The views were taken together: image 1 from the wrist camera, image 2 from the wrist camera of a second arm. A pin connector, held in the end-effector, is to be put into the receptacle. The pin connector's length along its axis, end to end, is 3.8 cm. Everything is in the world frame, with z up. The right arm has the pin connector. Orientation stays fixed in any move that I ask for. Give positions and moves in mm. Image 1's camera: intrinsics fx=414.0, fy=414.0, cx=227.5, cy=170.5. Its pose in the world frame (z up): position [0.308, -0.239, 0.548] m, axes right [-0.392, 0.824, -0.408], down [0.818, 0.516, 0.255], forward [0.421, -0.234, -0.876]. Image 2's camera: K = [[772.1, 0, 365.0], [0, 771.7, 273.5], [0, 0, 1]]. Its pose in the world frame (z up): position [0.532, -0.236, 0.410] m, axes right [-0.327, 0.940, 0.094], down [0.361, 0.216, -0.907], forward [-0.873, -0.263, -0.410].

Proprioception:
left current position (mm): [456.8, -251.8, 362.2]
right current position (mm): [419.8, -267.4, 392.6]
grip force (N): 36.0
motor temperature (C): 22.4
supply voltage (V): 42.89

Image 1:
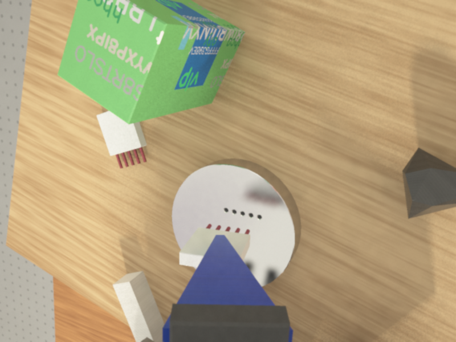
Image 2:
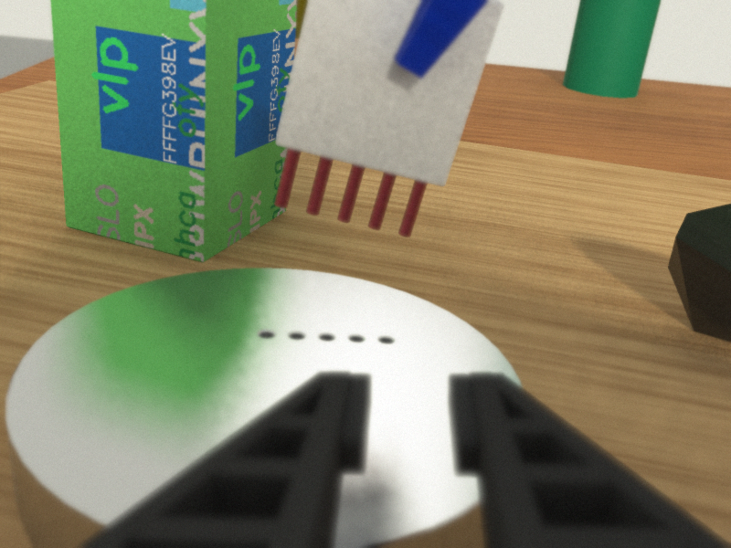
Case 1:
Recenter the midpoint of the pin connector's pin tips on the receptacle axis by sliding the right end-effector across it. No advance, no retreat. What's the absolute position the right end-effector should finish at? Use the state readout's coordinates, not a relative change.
[420.3, -268.4, 392.6]
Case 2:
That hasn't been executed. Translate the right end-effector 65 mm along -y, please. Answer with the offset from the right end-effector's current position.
[0.0, -65.0, 0.0]
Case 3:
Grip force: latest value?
36.0 N
